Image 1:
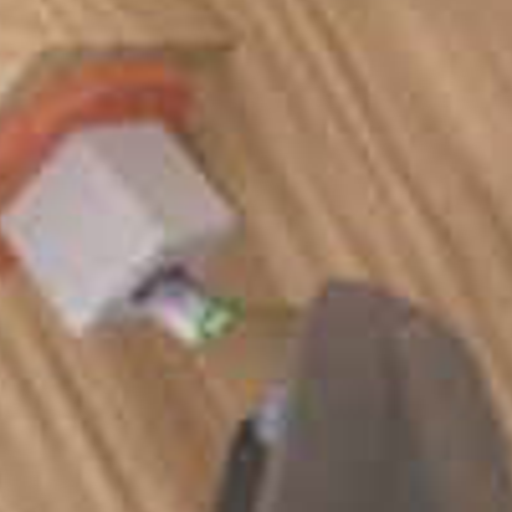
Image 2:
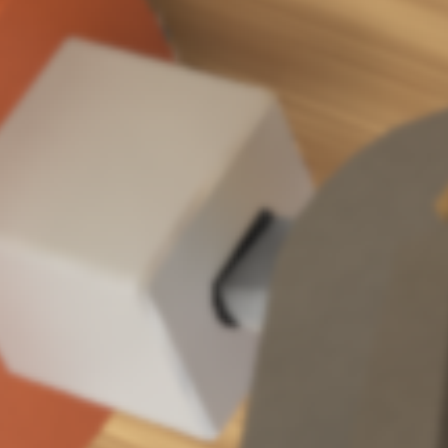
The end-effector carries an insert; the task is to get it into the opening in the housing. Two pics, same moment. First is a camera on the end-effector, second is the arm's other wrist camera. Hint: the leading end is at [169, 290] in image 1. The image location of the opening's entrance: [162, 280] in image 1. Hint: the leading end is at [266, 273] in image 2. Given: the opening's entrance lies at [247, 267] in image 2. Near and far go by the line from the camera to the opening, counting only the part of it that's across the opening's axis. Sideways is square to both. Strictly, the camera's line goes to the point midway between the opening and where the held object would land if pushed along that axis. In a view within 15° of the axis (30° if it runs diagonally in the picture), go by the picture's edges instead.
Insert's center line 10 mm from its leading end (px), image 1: [252, 339]
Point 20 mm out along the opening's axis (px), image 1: [300, 462]
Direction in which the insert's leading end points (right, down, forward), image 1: [-0.78, -0.34, 0.52]
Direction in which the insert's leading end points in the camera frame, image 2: [-0.59, 0.13, 0.80]
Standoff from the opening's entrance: 0.1 cm
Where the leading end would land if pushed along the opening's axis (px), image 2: [247, 267]
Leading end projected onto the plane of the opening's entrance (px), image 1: [161, 280]
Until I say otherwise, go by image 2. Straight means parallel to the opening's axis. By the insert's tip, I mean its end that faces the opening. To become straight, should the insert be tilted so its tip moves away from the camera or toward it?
It should be tilted so its tip moves toward the camera.
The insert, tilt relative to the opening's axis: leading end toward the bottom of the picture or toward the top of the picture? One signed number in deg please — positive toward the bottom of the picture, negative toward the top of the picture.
5
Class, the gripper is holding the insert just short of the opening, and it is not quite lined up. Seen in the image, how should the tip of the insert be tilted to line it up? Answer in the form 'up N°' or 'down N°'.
up 5°
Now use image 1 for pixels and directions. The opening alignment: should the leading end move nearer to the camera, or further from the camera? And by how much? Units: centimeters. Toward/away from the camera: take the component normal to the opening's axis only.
0.0 cm
